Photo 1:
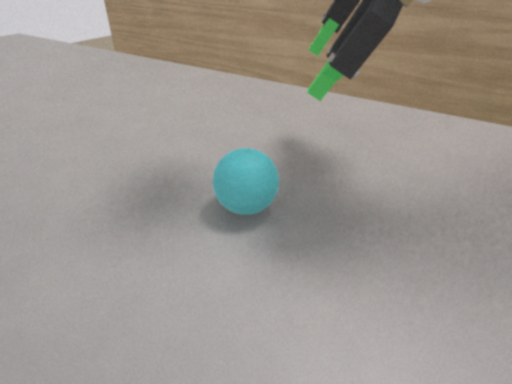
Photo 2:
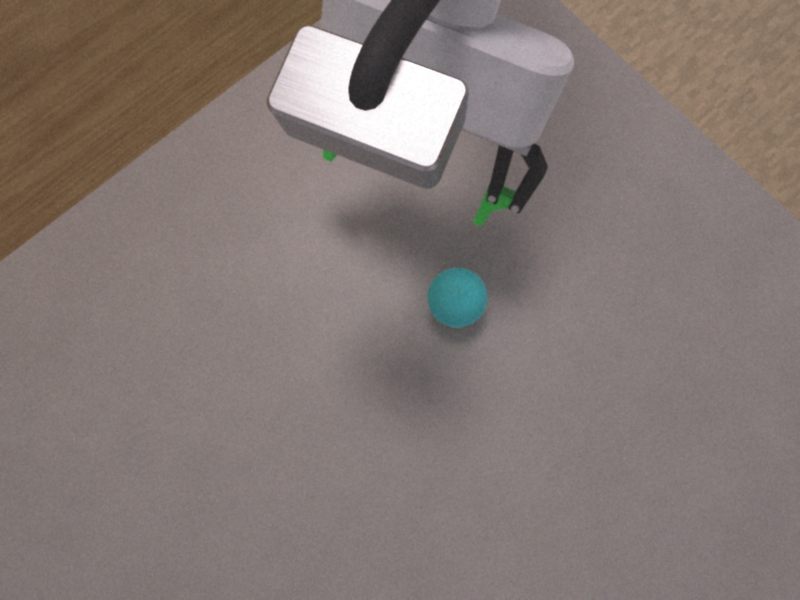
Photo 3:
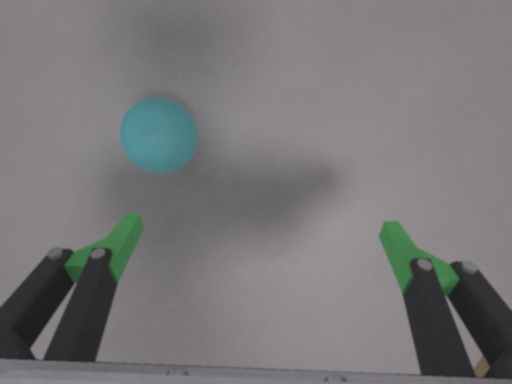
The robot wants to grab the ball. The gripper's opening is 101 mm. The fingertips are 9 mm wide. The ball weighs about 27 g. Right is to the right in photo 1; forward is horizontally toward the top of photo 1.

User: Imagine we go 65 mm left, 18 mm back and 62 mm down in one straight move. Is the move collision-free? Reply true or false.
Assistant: false
